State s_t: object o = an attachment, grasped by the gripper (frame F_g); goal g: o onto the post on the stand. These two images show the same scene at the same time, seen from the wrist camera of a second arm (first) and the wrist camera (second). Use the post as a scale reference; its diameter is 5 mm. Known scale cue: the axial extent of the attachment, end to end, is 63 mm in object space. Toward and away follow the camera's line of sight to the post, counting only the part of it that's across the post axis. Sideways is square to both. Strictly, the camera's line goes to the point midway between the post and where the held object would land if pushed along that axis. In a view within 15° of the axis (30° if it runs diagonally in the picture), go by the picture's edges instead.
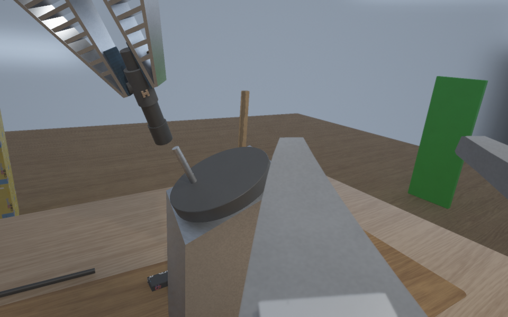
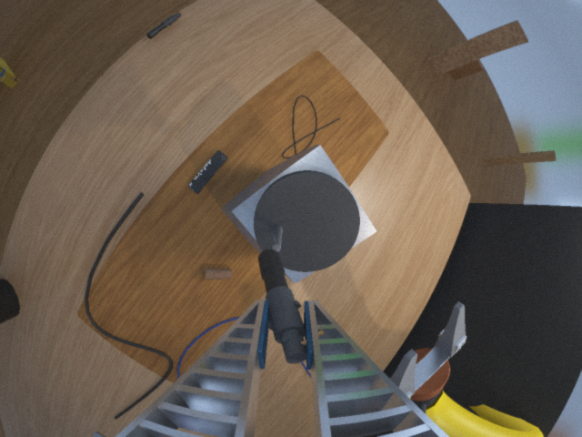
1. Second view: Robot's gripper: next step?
Swing the attachment's rear end 15 degrees to the left and 5 degrees nearer to the camera, pivoting on its leading end. Move the attachment 0.35 cm to the right and 0.25 cm nearer to the camera. Then slide it straight on.
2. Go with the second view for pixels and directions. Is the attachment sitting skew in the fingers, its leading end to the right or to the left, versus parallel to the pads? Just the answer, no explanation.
left
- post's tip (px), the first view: [175, 147]
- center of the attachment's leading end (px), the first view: [163, 140]
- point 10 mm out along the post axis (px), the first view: [168, 135]
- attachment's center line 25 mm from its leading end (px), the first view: [151, 108]
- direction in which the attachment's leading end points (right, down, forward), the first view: [0.15, 0.77, 0.63]
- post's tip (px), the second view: [276, 248]
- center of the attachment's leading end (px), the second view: [268, 258]
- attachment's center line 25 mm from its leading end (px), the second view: [277, 288]
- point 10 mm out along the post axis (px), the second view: [275, 256]
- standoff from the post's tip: 0.84 cm
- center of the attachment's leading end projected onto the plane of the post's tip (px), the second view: [270, 251]
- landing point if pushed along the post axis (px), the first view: [169, 150]
